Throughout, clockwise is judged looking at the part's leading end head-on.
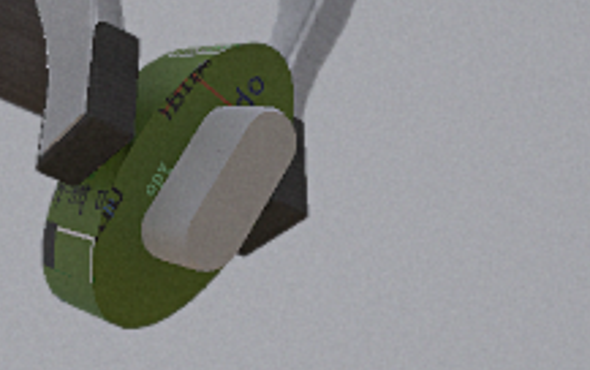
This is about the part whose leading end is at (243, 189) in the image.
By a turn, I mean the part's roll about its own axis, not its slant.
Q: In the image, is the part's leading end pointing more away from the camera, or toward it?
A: toward
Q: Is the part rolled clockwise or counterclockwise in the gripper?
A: clockwise
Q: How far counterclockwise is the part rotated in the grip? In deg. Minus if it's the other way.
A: -13
